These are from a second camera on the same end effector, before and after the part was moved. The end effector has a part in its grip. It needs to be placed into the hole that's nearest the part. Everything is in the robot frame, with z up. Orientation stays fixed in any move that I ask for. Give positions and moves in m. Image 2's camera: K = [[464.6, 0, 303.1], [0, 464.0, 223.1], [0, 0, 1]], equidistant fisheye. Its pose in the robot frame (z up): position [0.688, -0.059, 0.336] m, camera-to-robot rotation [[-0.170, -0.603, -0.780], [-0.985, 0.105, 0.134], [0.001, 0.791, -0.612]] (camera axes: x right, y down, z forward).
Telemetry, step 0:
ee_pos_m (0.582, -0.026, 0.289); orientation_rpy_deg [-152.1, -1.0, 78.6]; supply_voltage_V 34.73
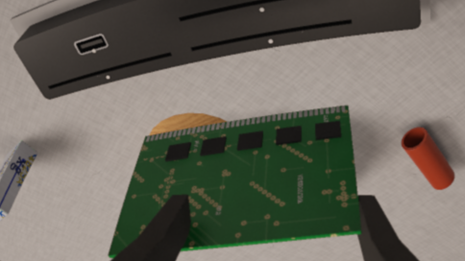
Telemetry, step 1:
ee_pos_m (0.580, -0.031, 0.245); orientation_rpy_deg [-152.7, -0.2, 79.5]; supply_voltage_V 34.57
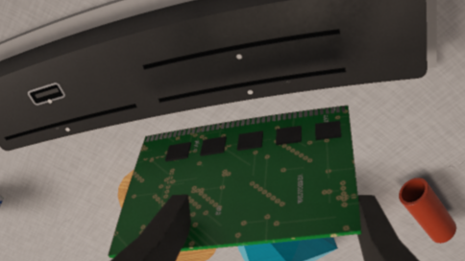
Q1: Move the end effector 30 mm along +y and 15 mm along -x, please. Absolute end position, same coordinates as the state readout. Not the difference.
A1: (0.565, -0.001, 0.245)

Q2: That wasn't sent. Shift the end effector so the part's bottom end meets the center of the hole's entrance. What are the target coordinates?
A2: (0.580, -0.031, 0.220)
